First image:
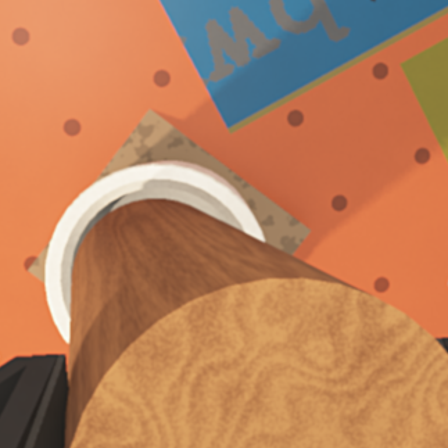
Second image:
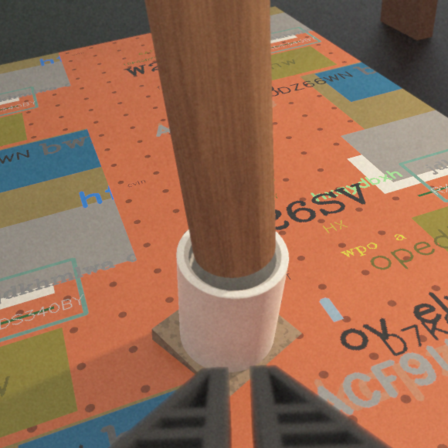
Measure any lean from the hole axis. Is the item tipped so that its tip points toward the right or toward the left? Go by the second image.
Its tip points toward the right.
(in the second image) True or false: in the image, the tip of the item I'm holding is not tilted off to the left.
True
